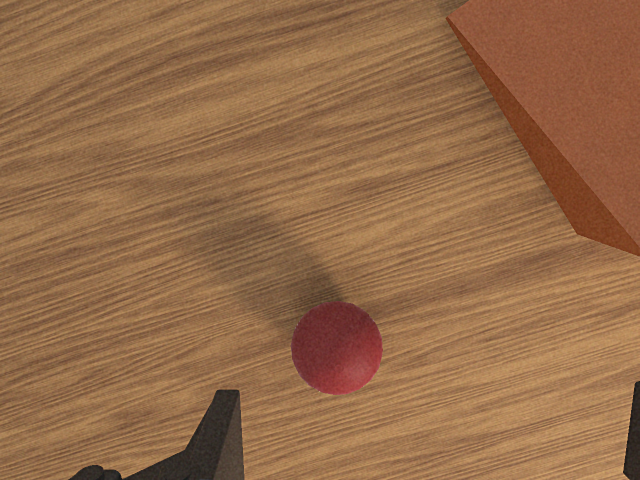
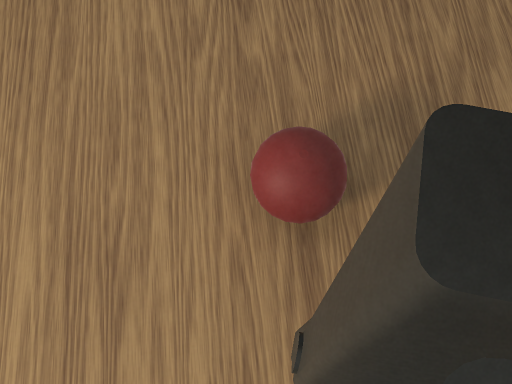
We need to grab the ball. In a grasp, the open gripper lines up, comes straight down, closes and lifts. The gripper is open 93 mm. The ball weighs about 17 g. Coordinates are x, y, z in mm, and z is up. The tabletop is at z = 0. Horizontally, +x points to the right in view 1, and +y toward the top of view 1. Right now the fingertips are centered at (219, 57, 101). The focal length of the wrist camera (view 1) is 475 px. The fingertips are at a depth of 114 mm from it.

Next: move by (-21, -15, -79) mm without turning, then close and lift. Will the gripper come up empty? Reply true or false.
false

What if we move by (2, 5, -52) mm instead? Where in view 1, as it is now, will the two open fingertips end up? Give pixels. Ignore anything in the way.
(268, 332) and (537, 327)

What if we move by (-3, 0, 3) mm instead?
(229, 444) and (625, 435)

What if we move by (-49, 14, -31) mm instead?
(90, 332) and (403, 326)

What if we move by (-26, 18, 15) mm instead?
(97, 399) and (557, 390)

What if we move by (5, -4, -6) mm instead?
(266, 437) and (631, 429)
